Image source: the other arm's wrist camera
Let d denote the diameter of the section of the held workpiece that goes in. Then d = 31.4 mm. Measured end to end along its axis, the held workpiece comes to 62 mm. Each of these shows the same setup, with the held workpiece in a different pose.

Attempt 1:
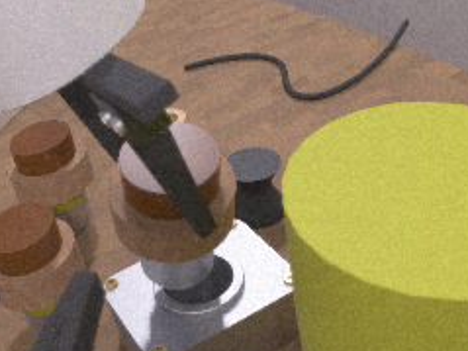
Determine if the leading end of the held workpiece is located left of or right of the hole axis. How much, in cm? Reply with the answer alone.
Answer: Left, 0.67 cm

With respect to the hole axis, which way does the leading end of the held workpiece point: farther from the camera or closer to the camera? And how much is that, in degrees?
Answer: Farther, 12.3 degrees
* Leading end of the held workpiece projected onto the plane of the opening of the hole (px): (183, 281)

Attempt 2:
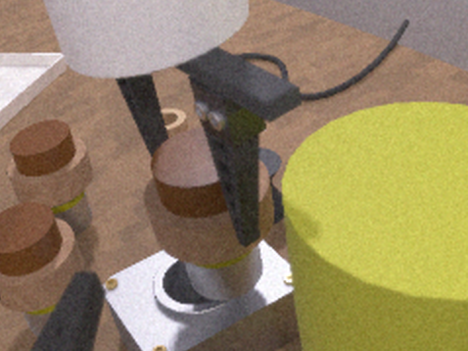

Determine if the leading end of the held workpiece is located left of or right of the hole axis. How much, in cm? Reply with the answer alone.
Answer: Right, 1.26 cm

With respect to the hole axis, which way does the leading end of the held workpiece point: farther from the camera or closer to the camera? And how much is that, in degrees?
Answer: Farther, 2.0 degrees
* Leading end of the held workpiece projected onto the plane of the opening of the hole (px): (229, 285)
